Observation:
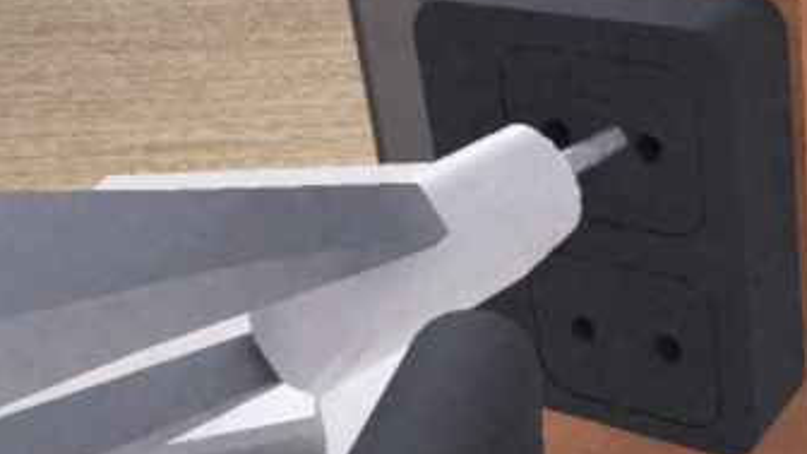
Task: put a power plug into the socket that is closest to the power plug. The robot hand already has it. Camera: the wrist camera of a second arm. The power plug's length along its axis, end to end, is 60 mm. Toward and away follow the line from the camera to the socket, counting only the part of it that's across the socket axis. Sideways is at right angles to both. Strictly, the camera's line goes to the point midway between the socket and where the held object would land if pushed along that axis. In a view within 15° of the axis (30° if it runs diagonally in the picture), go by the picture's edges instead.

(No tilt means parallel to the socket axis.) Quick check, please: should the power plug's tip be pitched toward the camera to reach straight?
No
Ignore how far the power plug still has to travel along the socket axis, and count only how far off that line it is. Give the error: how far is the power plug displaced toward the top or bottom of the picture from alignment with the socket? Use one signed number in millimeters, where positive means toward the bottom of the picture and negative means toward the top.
+2.1 mm
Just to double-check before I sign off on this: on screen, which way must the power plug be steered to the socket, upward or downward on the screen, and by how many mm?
Upward, 2.1 mm
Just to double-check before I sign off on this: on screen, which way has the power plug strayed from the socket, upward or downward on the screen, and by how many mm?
Downward, 2.1 mm
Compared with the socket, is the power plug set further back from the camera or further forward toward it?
Further forward
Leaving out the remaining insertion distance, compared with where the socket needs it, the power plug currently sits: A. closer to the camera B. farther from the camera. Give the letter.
A
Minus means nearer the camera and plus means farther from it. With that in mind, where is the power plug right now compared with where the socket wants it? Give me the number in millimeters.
-0.8 mm
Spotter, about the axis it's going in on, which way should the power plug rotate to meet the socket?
Clockwise
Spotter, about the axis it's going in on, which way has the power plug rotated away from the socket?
Counterclockwise
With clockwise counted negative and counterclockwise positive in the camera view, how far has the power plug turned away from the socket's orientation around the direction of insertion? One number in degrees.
+43°
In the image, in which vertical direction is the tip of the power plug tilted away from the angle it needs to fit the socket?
Down
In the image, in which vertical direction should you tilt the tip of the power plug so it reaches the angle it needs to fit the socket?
Up
